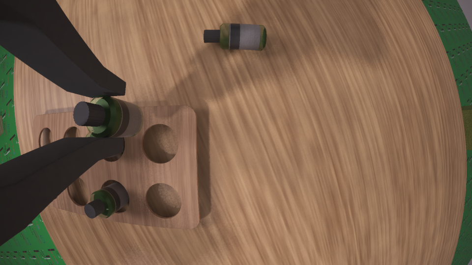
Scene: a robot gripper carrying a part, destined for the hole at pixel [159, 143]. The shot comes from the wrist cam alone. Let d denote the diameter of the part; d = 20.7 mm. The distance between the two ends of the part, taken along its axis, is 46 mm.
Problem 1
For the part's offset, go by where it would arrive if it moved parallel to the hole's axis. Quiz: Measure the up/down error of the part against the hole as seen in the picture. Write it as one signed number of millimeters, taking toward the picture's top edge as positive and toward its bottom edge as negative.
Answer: +15.5 mm
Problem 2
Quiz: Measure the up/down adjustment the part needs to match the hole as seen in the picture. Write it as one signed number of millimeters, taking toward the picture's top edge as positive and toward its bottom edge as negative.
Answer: -15.5 mm
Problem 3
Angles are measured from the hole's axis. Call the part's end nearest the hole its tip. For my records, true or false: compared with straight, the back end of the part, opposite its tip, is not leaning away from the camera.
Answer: False
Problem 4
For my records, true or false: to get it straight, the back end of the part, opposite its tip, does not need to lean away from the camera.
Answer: True
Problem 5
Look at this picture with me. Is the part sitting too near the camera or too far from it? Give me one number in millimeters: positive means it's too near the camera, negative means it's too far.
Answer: -12.2 mm
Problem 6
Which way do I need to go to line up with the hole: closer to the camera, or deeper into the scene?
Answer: Closer to the camera.
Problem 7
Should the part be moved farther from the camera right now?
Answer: No
